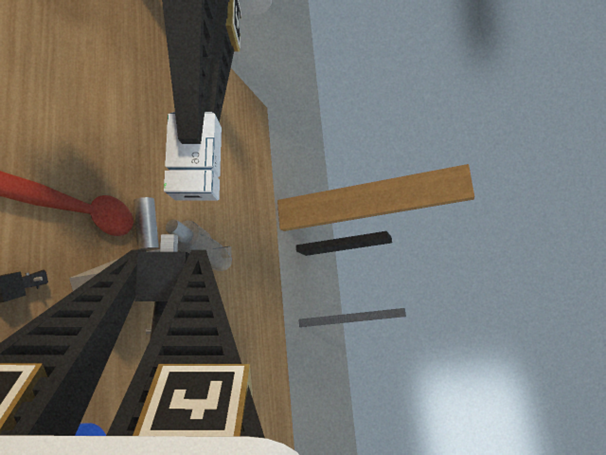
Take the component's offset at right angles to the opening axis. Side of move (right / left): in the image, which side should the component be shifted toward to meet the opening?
Right

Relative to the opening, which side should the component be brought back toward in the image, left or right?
Right
